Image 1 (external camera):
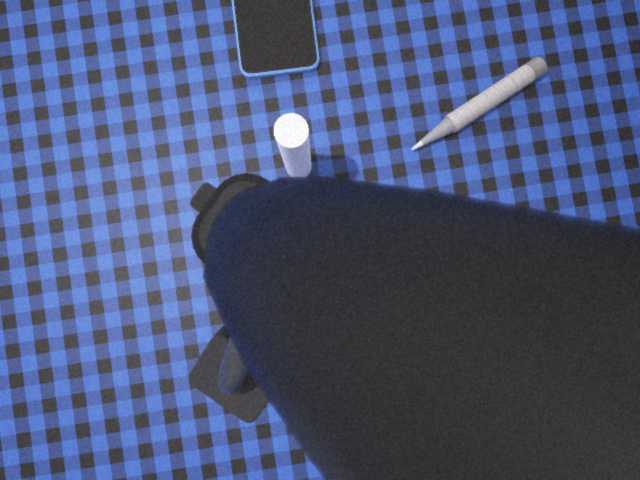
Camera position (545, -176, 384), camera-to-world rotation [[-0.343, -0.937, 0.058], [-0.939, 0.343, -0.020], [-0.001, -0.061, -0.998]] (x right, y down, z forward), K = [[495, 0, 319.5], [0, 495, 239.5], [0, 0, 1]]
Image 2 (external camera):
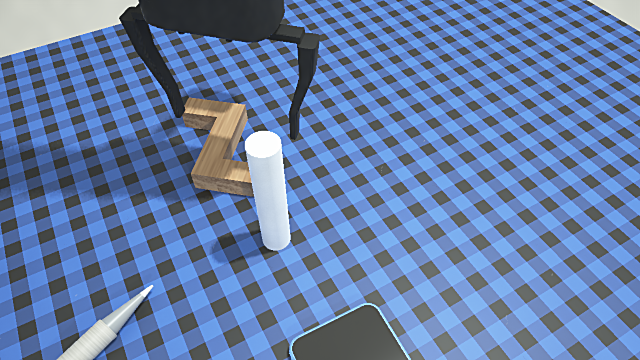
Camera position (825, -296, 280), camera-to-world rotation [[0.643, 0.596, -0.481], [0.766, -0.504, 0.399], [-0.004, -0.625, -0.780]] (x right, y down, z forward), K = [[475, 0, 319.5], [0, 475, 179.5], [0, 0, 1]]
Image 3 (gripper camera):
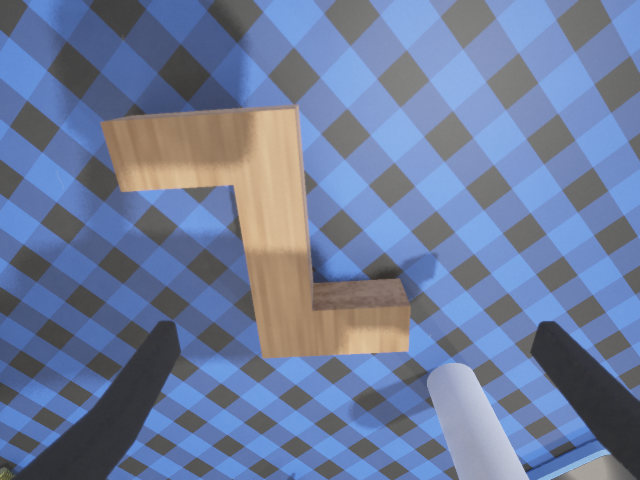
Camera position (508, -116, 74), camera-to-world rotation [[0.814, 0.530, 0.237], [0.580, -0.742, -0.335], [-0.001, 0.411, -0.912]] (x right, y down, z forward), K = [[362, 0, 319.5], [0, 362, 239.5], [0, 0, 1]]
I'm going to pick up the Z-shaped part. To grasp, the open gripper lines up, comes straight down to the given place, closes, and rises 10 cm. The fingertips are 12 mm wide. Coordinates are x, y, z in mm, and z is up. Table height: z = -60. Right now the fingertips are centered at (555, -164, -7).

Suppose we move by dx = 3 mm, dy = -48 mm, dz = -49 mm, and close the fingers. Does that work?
No.

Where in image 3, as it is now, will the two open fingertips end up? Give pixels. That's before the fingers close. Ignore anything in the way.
(176, 339) and (397, 339)
